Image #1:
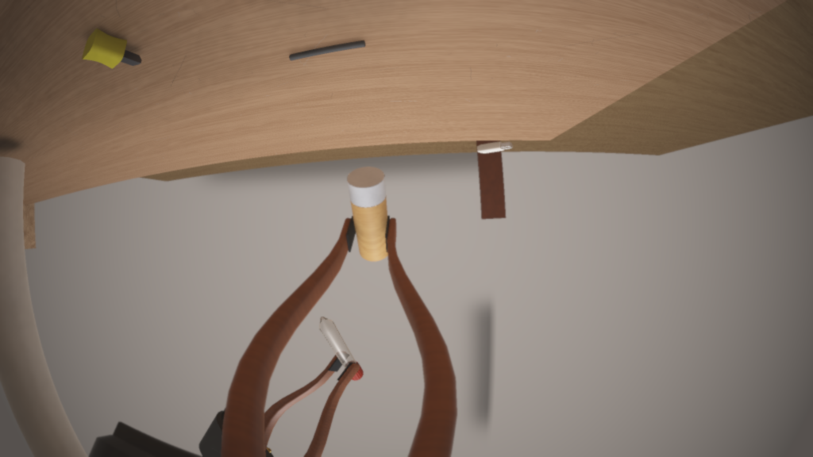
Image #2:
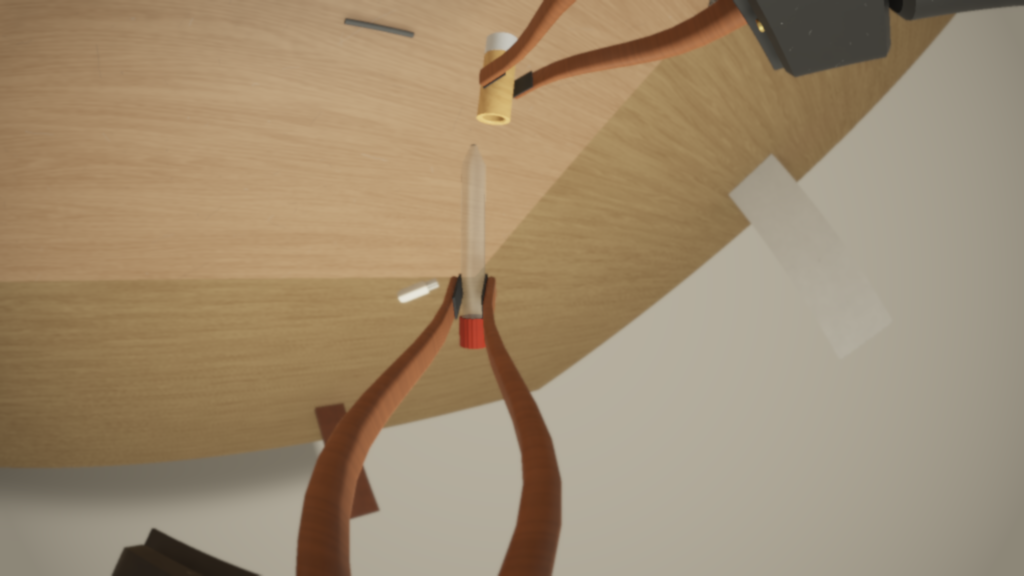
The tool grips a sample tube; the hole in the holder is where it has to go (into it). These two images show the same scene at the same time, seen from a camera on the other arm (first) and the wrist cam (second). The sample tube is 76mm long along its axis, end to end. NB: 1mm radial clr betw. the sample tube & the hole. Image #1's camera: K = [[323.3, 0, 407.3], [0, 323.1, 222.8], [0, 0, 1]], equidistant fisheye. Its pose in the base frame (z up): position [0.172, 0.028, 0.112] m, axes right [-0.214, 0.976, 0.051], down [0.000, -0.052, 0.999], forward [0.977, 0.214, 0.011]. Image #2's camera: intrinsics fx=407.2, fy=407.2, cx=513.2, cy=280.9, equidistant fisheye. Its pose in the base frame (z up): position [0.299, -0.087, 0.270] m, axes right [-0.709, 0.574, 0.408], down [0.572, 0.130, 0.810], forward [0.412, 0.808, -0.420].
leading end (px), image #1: [322, 318]
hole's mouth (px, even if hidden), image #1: [374, 249]
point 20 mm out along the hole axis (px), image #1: [378, 273]
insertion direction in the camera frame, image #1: [-0.02, -0.74, -0.67]
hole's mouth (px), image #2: [493, 119]
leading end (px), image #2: [473, 144]
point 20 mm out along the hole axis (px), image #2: [489, 158]
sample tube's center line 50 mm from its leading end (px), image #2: [473, 277]
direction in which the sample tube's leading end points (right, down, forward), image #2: [0.00, -1.00, -0.10]
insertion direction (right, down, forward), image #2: [0.09, -0.99, -0.06]
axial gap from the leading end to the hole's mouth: 24.6 mm
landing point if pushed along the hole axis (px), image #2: [480, 85]
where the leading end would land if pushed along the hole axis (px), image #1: [310, 291]
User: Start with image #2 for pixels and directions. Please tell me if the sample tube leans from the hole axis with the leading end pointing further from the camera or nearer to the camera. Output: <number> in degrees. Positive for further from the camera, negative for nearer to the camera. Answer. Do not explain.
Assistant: -2.0
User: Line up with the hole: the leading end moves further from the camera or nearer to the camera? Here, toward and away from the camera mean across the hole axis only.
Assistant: further
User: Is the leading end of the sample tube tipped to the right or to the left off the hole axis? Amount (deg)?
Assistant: left, 5.1 degrees
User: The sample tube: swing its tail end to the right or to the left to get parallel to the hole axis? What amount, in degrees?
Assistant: left, 5.1 degrees
